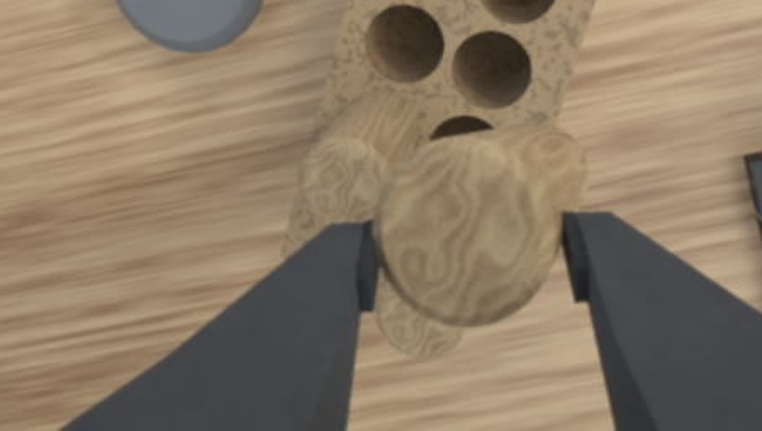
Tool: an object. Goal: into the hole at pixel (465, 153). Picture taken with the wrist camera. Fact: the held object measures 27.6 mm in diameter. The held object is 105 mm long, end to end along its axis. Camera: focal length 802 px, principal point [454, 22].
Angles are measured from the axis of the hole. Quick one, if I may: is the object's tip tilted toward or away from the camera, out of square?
Away

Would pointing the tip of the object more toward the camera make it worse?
No

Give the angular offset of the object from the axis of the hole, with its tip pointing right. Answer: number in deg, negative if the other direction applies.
9

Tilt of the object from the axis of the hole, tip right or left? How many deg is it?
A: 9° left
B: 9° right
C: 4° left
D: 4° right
B

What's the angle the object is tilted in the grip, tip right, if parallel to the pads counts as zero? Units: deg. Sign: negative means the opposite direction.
11

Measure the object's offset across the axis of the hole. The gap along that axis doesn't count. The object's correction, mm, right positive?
-23 mm

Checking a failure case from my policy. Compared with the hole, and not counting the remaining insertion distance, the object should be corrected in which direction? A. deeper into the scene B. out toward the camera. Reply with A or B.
A

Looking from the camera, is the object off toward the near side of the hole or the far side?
Near side

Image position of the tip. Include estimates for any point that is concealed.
[538, 173]

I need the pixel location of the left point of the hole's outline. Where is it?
[426, 149]

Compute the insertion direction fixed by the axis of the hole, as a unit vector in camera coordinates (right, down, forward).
[0.09, -0.15, 0.98]

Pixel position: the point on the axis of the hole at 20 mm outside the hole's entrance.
[461, 172]

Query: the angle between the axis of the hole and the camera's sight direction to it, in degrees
19

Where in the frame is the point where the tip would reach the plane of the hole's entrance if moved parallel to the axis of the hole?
[535, 112]
